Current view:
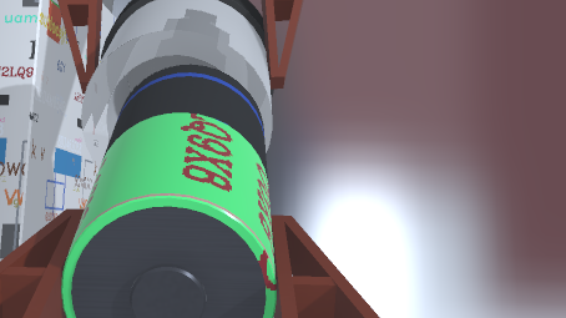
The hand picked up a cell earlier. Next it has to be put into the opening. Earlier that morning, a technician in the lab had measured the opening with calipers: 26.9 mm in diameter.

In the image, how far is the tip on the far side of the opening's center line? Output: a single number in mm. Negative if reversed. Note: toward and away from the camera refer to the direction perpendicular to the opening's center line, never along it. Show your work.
Tip at (190, 133), opening at (176, 122)
Gap along the axis ≈ 11.6 mm
Pushed straight in, it lands at (194, 110)
Its miss has a component of 15.3 px towards the camera
Scale that way ≈ 4.93 px/mm
Offset = 15.3 / 4.93 = 3.1 mm
So: -3.1
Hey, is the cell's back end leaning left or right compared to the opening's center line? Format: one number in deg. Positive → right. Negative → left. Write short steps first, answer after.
Tip at (190, 133)
50 mm back along its center line: (168, 296)
If it were straight, that would be at (162, 294)
The difference has a component of 6.5 px right
At about 8.34 px/mm, that's 6.5 / 8.34 = 0.8 mm
Its back end leans asin(0.8 / 50) = 1° that way, so its tip points left
So: 1
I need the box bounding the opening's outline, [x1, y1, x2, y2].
[107, 55, 246, 186]
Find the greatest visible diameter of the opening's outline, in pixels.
140 px
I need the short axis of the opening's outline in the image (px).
130 px
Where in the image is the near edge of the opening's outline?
(189, 56)
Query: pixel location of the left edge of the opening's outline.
(107, 108)
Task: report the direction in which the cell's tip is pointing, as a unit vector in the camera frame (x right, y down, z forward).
[0.02, -0.25, 0.97]
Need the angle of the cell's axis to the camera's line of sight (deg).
23°
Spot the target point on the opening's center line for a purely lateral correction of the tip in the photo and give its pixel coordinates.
(171, 146)
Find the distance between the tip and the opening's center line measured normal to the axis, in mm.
4.3 mm
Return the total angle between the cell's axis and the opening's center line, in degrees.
1°
